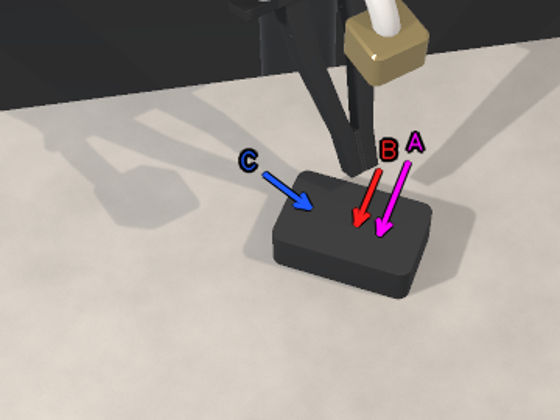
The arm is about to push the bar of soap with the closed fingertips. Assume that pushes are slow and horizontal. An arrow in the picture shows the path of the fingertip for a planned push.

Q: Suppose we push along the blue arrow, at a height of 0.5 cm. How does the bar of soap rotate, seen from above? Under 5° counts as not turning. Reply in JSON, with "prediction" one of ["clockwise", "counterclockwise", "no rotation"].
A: {"prediction": "no rotation"}
